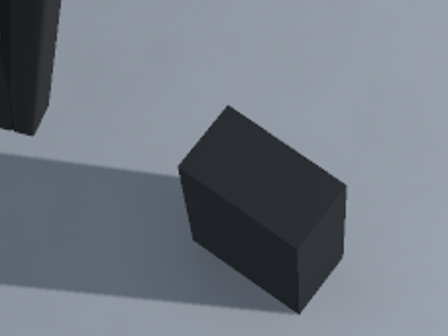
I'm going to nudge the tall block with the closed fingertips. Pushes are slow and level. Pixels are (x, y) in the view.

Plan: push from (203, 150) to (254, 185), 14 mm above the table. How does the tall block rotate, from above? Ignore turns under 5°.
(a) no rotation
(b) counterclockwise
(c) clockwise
c
